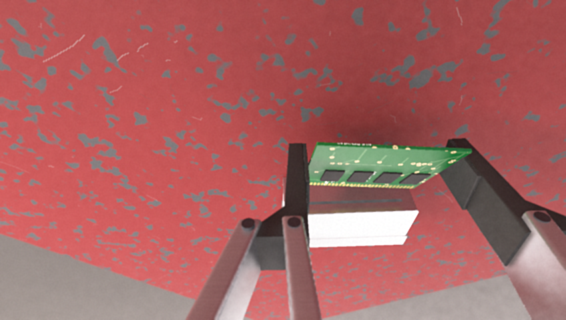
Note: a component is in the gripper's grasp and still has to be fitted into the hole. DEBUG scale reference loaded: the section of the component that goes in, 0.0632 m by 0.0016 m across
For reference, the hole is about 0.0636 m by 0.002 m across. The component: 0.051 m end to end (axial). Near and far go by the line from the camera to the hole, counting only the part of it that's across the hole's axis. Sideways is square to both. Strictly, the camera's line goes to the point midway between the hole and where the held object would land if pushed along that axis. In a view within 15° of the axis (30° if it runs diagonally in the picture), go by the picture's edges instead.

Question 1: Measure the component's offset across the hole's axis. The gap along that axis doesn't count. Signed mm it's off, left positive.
-2.6 mm
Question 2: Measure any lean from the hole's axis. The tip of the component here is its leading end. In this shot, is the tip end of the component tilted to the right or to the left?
It's tilted to the left.
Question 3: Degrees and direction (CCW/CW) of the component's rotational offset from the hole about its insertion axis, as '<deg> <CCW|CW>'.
2 CW
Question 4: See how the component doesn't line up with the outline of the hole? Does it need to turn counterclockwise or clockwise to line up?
counterclockwise
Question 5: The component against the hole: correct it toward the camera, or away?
toward the camera
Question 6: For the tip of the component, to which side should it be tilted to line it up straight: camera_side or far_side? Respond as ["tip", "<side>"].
["tip", "camera_side"]
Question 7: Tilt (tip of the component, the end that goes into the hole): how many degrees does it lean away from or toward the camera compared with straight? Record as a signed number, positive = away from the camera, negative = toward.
18°
